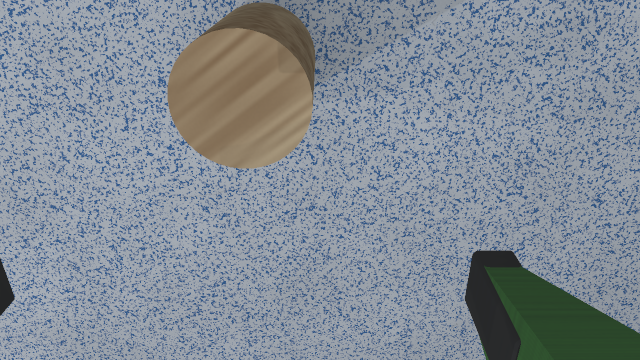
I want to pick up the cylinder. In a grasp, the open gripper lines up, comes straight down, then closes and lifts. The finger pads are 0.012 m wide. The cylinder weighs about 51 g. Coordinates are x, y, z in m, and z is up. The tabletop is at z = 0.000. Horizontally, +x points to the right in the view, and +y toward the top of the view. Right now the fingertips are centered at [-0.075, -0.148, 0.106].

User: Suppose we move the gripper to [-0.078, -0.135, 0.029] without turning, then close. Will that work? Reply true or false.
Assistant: true

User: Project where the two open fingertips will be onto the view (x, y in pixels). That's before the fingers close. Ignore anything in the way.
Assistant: [113, 113] and [404, 114]
